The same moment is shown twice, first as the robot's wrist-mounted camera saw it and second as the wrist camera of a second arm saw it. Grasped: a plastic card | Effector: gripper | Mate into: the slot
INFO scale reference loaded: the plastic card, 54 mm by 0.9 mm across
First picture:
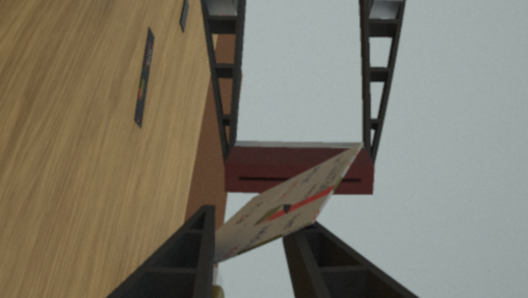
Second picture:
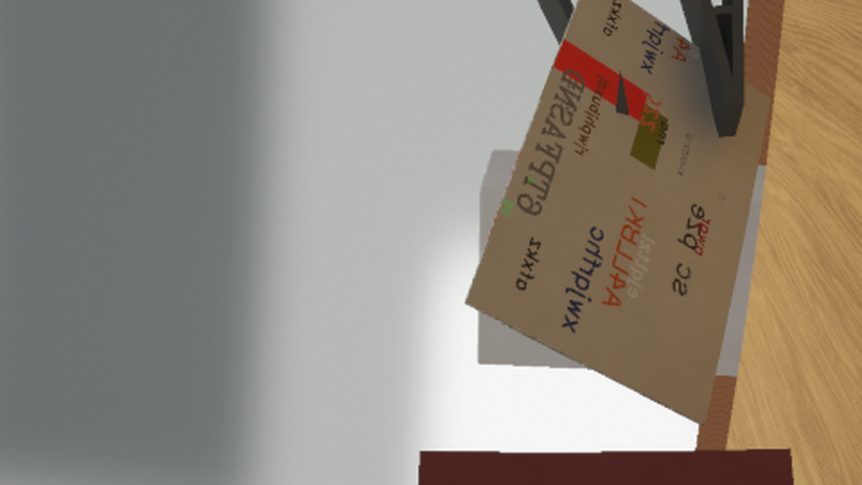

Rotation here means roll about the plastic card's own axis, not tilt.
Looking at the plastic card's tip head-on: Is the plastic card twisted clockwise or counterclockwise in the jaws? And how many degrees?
clockwise, 31.9 degrees

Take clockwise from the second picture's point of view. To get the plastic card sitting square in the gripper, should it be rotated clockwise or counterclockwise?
counterclockwise

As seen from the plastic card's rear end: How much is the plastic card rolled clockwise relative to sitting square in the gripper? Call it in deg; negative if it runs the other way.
-31.9

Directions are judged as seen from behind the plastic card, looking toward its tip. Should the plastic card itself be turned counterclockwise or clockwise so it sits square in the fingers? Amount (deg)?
clockwise, 31.9 degrees
